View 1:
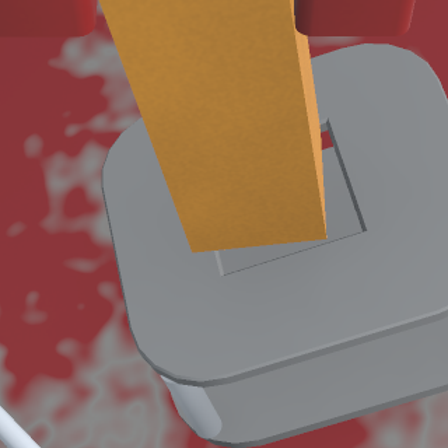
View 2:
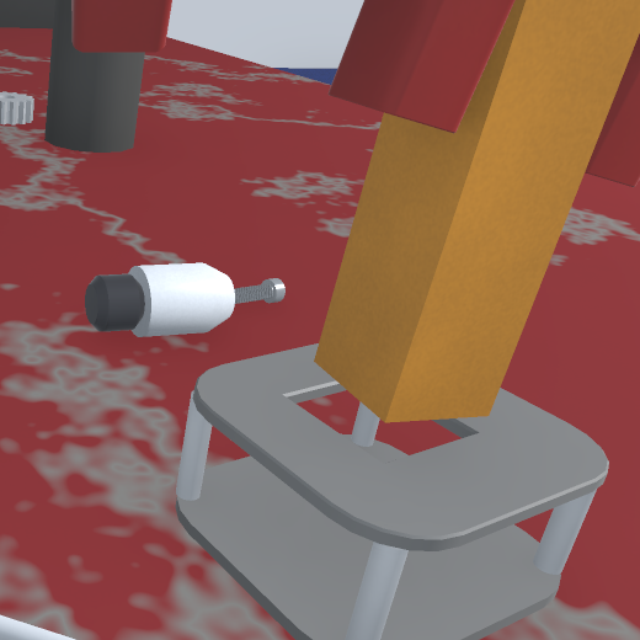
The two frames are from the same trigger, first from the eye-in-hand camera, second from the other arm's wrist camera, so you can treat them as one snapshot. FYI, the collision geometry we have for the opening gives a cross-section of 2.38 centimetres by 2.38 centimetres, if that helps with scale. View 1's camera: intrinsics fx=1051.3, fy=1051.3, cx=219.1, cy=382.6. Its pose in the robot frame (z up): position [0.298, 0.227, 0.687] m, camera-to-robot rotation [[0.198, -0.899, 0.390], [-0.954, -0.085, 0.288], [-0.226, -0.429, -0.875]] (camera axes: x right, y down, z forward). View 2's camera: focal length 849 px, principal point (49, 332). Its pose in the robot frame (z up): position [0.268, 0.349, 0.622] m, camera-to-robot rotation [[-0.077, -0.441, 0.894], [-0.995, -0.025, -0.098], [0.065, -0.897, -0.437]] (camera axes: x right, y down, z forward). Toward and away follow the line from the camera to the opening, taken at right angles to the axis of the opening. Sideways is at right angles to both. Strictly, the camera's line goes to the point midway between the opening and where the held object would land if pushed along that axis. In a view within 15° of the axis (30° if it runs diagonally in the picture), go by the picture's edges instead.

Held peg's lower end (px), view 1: (257, 190)
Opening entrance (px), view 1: (275, 195)
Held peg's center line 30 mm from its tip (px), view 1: (225, 58)
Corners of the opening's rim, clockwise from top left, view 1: (194, 163), (325, 120), (363, 229), (223, 273)
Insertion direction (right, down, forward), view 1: [0.23, 0.43, 0.87]
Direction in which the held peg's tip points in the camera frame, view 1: [0.18, 0.43, 0.89]
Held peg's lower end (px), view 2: (397, 387)
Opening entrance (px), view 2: (378, 413)
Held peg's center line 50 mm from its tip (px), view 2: (494, 100)
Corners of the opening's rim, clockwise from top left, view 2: (285, 395), (374, 372), (475, 431), (383, 461)
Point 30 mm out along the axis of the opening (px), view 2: (419, 262)
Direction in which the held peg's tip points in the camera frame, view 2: [-0.12, 0.90, 0.43]
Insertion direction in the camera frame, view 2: [-0.07, 0.90, 0.44]
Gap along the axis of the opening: 8.2 mm
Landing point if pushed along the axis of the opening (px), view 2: (386, 427)
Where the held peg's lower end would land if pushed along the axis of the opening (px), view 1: (267, 219)
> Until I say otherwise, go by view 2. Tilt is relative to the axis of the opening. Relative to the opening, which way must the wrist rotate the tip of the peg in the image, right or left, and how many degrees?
Right, 2 degrees
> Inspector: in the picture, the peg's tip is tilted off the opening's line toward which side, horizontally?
Left
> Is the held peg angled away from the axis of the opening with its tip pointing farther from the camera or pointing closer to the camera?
Closer
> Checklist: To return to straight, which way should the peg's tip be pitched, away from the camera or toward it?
The tip should be pitched 2° away from the camera.
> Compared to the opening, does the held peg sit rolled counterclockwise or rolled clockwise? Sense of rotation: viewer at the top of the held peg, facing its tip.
Clockwise
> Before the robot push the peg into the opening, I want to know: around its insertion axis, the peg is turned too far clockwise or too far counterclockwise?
Too far clockwise
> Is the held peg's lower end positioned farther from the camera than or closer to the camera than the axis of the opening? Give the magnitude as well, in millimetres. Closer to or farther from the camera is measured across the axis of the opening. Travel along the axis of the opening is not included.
Closer, 4.5 mm
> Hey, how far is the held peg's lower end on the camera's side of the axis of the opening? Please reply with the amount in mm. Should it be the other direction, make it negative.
4.5
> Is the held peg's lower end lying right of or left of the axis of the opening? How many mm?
Right, 2.0 mm
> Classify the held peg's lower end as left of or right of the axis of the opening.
Right
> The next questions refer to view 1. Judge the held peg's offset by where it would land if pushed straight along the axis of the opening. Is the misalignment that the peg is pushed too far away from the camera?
No
